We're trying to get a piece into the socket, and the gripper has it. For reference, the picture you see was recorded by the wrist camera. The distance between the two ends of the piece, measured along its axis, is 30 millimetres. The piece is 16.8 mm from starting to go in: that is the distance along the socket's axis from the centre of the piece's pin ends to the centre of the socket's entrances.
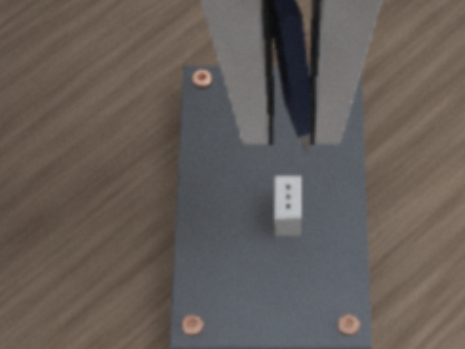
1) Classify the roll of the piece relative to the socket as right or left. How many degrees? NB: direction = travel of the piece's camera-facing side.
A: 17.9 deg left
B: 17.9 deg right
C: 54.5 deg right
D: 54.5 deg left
B
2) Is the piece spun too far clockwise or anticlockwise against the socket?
anticlockwise
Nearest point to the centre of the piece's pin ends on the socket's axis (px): (287, 142)
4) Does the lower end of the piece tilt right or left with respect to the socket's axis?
Right
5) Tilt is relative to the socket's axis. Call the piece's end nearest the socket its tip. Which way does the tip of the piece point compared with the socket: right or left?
Right
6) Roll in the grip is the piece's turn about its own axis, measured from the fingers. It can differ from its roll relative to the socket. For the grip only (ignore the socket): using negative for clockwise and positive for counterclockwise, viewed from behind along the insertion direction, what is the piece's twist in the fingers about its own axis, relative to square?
18.0°
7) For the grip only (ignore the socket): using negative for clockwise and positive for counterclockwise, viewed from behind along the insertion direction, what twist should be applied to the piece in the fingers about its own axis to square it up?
-18.0°
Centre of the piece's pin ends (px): (303, 142)
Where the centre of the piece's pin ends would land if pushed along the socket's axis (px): (301, 196)
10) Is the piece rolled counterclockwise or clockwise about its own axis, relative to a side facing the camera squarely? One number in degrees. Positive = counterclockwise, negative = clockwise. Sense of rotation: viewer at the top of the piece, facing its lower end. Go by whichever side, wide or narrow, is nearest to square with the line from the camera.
11.4
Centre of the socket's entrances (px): (287, 196)
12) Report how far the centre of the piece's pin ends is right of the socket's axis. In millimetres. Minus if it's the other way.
3.2
